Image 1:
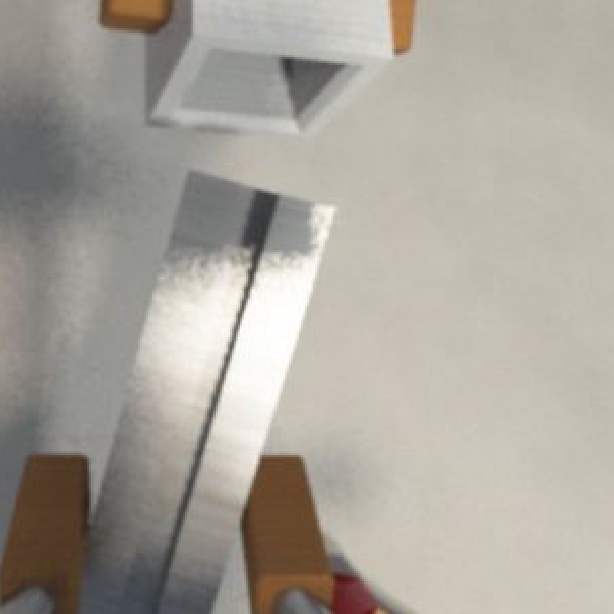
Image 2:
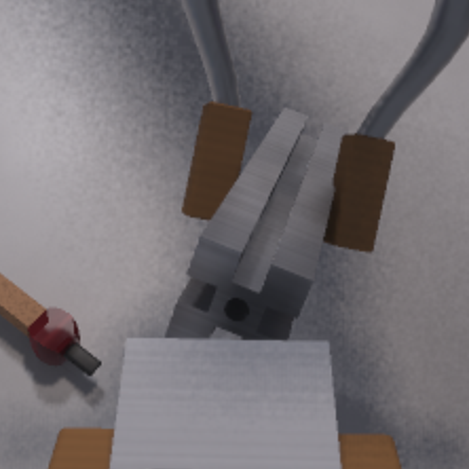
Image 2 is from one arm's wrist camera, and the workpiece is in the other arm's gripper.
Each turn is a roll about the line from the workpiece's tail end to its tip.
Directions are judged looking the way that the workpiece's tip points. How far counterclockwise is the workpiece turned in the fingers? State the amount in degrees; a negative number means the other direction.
5
